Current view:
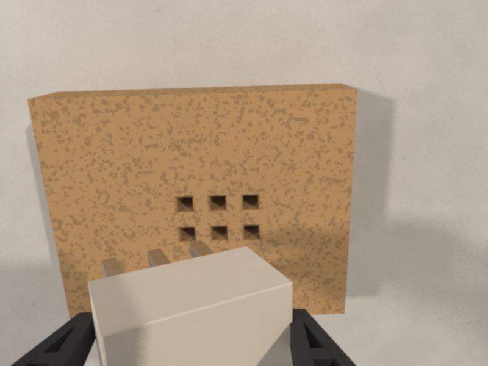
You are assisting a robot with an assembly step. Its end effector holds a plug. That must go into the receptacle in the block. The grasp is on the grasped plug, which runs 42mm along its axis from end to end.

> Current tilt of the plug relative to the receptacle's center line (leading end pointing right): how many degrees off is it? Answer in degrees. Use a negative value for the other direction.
-23

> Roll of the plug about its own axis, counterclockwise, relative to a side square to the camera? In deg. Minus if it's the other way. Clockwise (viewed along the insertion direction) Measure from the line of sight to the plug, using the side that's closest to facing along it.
-23

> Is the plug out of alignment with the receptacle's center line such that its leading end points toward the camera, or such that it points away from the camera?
Away

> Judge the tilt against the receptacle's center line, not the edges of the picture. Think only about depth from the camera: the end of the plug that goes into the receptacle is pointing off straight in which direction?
Away from the camera

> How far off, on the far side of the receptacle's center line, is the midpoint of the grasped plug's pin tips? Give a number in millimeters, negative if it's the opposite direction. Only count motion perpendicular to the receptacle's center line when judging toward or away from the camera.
5
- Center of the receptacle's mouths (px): (218, 219)
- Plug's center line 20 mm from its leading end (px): (176, 309)
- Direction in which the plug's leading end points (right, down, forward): [-0.44, -0.21, 0.88]
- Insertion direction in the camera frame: [-0.01, -0.32, 0.95]
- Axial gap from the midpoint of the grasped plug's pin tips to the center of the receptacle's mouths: 38 mm
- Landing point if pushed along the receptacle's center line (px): (176, 221)
